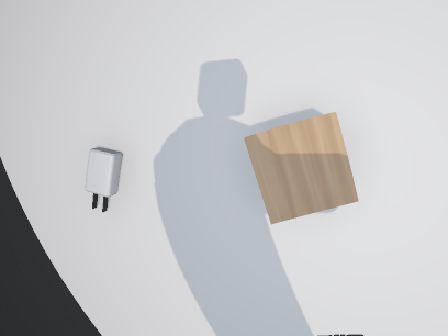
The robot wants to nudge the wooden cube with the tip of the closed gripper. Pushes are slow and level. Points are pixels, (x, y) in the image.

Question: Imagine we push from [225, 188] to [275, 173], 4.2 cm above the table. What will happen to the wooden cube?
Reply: It slides along with almost no turn.

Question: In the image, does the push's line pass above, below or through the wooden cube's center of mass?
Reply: Through it

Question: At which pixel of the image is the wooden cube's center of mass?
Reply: [302, 164]

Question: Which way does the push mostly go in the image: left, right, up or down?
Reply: right
